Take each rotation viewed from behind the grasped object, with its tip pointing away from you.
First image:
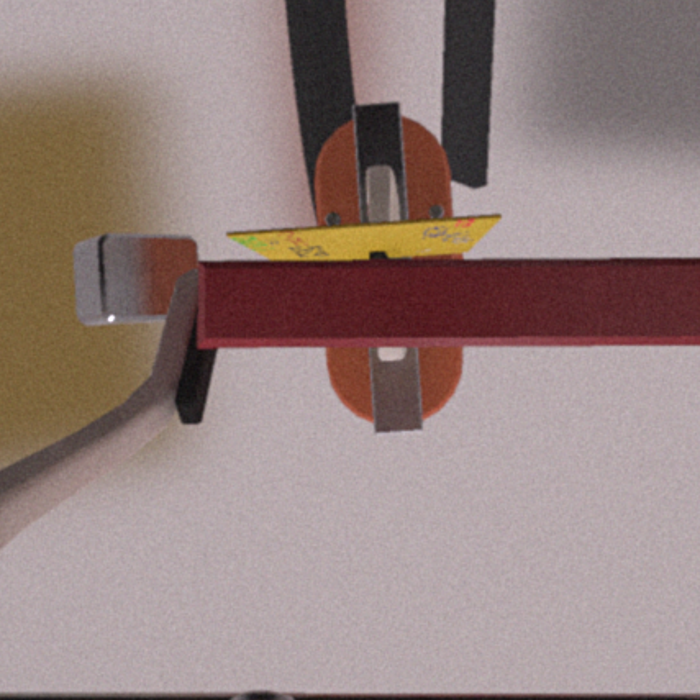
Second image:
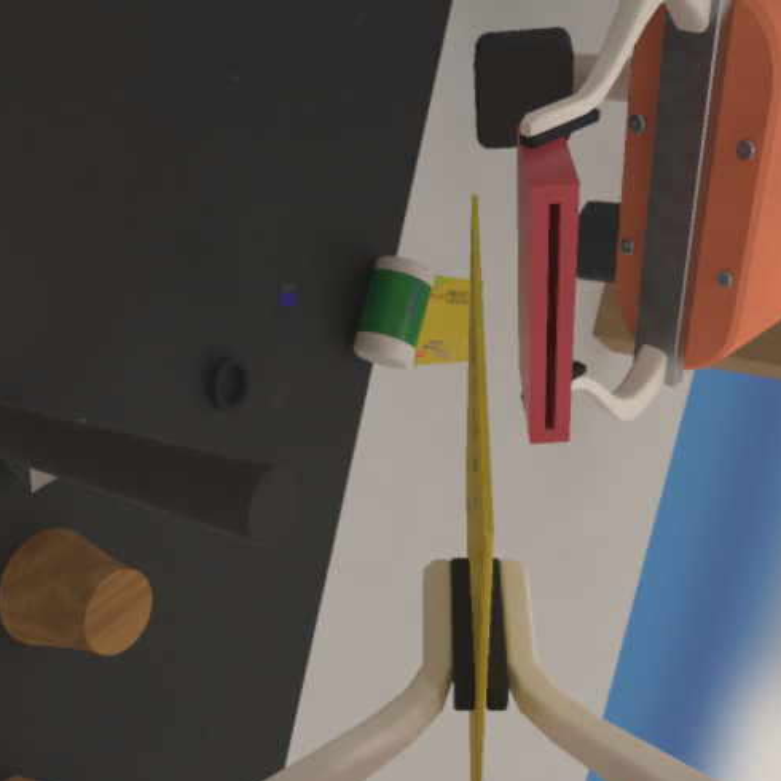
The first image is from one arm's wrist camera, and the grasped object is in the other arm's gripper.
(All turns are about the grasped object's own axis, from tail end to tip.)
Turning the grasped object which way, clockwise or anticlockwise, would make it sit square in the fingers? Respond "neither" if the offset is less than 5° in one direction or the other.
neither
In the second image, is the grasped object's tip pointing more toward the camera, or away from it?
away
